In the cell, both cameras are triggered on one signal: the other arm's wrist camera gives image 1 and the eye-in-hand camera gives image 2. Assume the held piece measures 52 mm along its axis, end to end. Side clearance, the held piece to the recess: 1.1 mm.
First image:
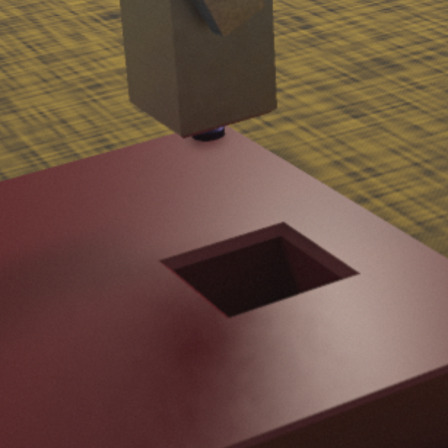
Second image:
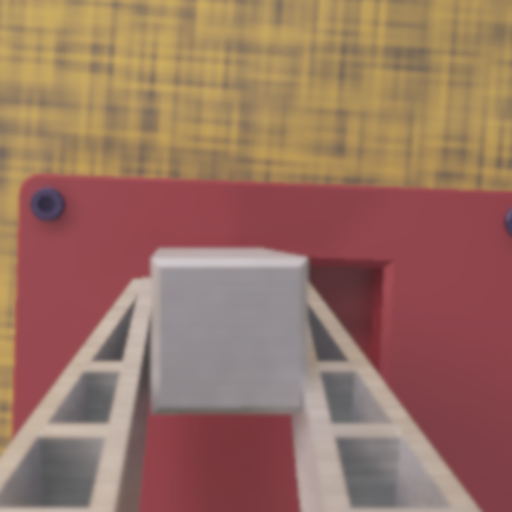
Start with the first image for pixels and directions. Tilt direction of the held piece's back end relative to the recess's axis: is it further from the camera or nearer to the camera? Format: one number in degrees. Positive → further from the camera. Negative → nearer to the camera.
-2
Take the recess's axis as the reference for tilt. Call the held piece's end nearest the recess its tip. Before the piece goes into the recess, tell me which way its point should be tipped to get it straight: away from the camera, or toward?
Toward
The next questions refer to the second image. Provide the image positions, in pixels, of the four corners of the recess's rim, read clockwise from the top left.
(279, 264), (385, 268), (380, 374), (275, 370)
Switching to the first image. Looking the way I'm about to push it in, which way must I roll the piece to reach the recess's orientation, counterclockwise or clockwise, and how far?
Clockwise, 2°.
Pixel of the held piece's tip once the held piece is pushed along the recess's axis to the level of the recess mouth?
(212, 211)
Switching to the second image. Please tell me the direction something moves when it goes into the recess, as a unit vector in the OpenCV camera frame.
[0.00, -0.03, 1.00]
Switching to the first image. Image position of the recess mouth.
(257, 267)
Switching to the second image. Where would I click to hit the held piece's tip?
(211, 301)
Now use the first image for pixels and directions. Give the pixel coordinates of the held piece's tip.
(202, 110)
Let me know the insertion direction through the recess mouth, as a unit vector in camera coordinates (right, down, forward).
[0.10, 0.89, 0.44]
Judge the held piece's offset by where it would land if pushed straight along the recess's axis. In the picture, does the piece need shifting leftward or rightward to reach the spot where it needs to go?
It needs shifting rightward.
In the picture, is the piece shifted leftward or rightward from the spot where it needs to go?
It's shifted leftward.
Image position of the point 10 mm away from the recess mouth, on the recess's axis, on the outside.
(252, 205)
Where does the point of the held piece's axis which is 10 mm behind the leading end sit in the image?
(198, 49)
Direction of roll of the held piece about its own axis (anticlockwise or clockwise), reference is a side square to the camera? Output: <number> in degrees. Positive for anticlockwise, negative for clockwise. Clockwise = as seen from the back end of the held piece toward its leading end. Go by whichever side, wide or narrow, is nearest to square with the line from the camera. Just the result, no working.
28
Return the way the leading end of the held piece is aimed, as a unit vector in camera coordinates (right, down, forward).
[0.07, 0.87, 0.48]
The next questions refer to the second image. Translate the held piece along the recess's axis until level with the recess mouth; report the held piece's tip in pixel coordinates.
(211, 294)
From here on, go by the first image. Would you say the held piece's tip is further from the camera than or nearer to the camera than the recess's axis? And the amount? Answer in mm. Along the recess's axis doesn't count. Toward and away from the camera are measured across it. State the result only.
20.7 mm further
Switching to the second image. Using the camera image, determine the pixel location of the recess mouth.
(330, 319)
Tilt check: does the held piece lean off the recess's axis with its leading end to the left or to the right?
Left
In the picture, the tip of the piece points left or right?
left
